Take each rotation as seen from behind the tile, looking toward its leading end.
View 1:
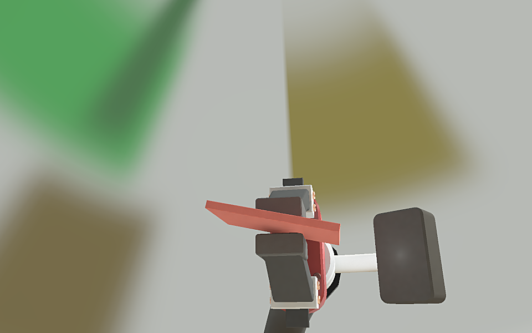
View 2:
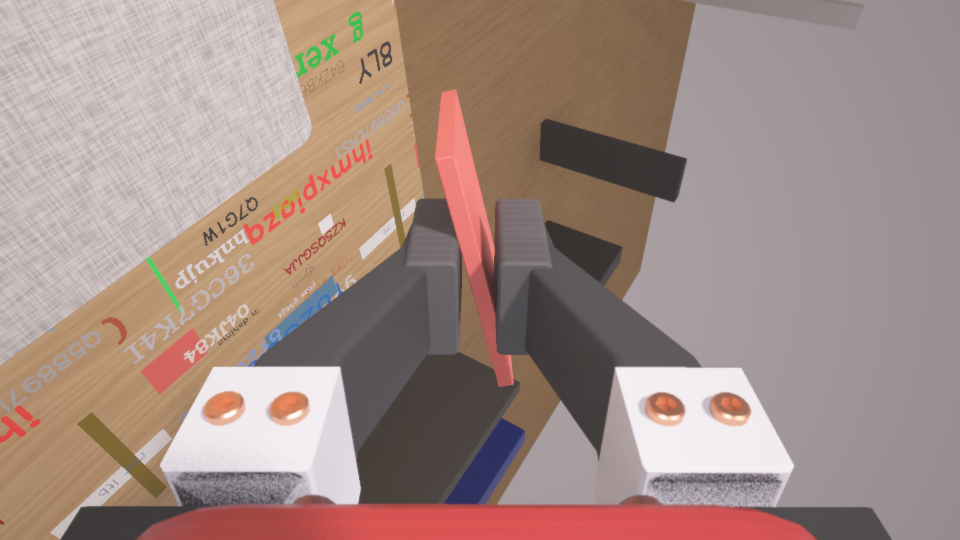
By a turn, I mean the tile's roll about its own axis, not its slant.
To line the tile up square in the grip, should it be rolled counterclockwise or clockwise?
clockwise
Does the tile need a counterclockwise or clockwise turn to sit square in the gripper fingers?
clockwise
